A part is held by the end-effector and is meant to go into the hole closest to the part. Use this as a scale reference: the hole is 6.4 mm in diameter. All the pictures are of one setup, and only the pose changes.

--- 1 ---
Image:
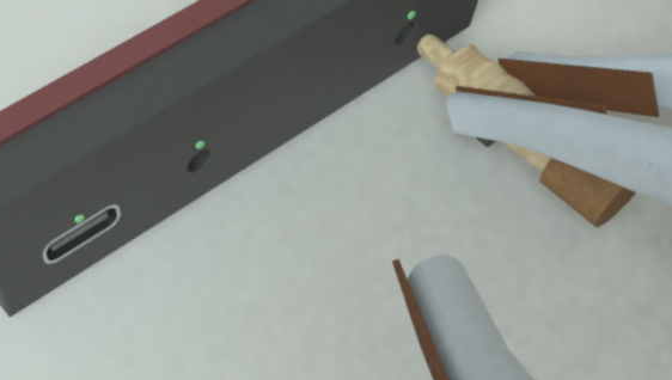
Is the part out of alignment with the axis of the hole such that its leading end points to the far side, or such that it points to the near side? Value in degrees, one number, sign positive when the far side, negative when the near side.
0

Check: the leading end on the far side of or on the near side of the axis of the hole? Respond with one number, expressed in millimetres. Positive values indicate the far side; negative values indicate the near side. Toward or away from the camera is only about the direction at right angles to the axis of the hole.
+3.4

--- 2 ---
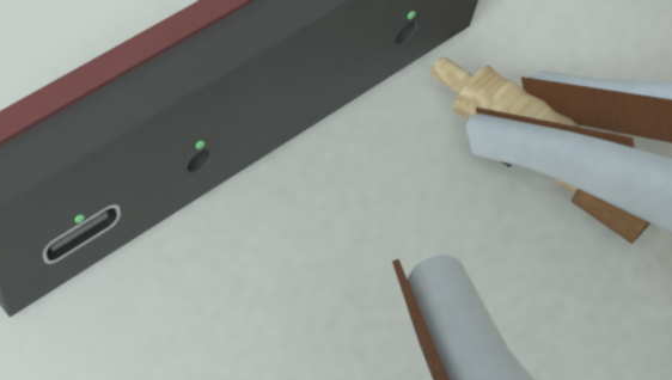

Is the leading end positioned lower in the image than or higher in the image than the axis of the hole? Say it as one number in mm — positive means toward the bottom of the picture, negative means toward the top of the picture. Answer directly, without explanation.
+0.9

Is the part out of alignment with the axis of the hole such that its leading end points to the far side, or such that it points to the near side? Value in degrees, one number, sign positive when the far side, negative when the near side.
-5

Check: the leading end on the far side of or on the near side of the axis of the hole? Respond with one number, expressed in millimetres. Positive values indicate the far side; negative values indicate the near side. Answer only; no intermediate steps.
+0.8

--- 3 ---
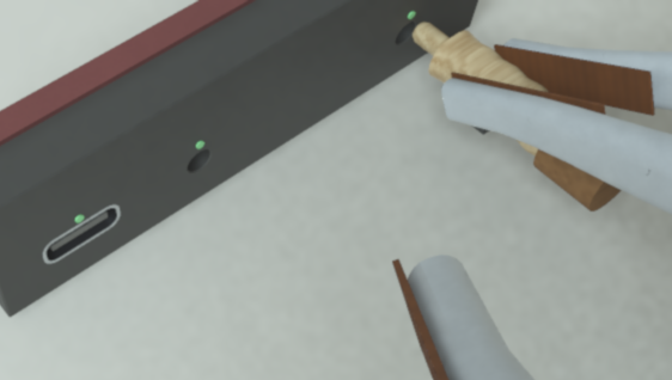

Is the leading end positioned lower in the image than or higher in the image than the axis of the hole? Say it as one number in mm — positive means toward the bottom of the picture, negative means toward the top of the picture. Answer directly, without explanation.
-2.6

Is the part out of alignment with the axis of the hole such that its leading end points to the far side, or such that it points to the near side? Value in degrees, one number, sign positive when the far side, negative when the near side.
+4

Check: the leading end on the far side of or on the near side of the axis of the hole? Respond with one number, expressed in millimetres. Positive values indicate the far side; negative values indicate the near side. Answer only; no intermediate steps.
+2.3

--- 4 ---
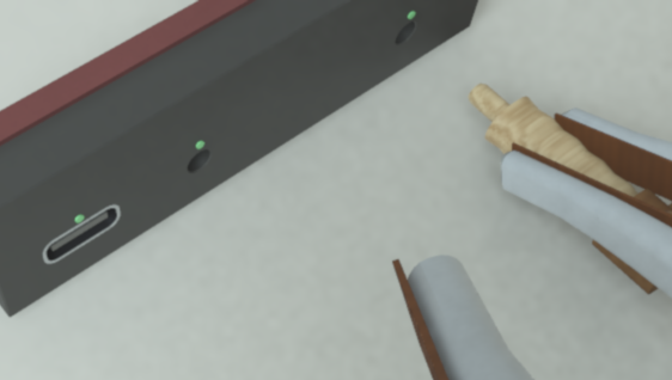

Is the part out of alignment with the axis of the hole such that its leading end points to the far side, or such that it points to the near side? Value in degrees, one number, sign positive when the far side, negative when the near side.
0

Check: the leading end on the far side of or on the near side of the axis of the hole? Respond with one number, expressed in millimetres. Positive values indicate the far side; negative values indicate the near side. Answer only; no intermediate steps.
+3.0
